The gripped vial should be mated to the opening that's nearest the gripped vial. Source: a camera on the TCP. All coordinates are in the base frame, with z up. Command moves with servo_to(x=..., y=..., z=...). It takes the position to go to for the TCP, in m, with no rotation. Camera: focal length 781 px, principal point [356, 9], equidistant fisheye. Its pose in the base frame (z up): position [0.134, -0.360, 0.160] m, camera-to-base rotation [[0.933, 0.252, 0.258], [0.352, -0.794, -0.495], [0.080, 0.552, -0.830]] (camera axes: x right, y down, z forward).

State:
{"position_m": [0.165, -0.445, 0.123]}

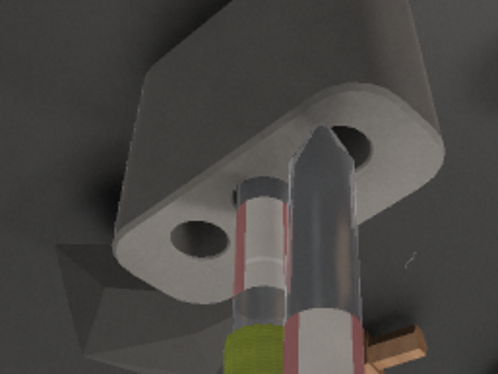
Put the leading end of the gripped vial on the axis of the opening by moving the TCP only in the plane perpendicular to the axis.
servo_to(x=0.171, y=-0.453, z=0.123)
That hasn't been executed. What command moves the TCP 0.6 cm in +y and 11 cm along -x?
servo_to(x=0.055, y=-0.439, z=0.123)
